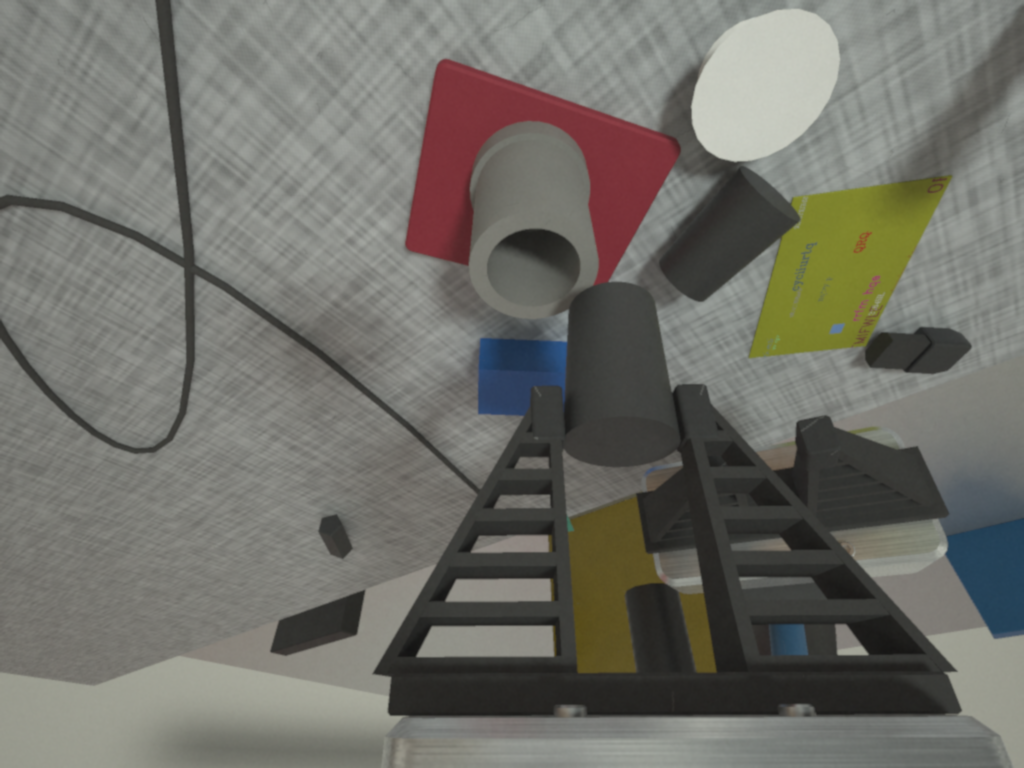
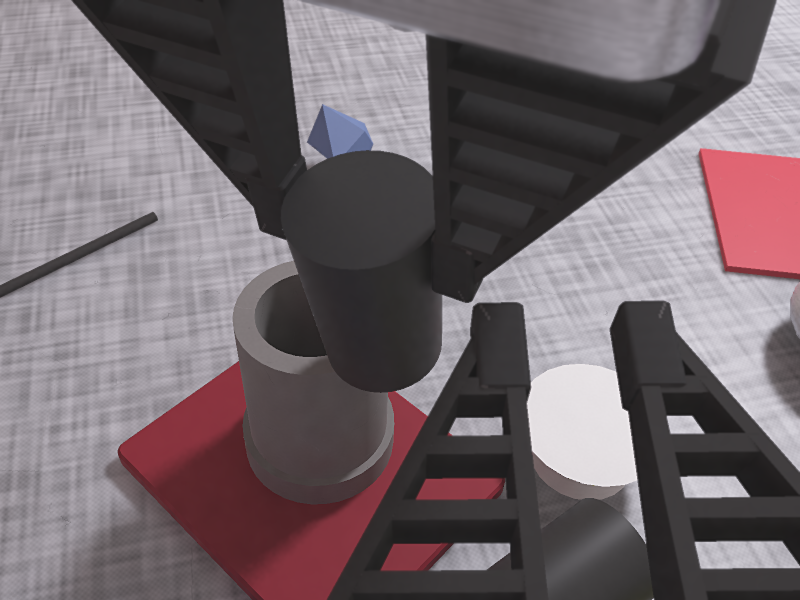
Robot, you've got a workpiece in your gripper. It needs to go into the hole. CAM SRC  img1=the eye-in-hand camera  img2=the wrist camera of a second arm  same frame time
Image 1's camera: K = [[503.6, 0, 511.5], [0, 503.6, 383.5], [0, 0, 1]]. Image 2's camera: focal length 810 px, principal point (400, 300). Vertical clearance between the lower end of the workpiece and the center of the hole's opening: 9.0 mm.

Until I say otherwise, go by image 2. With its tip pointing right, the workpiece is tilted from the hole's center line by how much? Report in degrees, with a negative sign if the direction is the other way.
7
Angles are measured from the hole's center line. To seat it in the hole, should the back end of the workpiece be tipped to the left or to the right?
right
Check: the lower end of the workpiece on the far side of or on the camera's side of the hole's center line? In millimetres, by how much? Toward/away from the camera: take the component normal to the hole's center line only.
camera's side, 17.1 mm
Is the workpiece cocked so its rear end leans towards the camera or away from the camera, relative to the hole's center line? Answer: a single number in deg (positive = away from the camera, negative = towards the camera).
-6
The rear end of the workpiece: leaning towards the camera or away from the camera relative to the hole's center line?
towards
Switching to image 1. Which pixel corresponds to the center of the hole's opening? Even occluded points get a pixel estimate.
(533, 270)
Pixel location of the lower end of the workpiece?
(611, 311)
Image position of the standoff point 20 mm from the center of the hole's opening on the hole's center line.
(535, 317)
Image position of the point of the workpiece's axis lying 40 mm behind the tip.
(619, 440)
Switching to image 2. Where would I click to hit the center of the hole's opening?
(312, 312)
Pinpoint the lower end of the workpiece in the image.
(384, 342)
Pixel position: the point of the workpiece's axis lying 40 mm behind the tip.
(362, 210)
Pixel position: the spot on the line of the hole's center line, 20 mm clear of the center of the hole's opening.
(308, 248)
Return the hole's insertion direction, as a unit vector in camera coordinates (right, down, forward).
[-0.04, 0.69, 0.72]
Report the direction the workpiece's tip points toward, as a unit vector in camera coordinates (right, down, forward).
[0.08, 0.60, 0.80]
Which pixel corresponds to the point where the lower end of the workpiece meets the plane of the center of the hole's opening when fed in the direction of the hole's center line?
(383, 369)
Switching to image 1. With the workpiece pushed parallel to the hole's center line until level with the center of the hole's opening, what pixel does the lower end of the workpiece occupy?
(607, 291)
